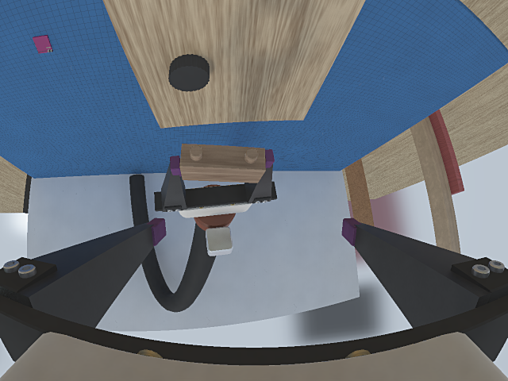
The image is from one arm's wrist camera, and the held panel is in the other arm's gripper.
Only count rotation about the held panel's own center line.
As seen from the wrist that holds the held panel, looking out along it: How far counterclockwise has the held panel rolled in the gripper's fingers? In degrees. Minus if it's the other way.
7.6
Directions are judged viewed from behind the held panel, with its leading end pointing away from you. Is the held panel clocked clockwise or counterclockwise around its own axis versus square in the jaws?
counterclockwise
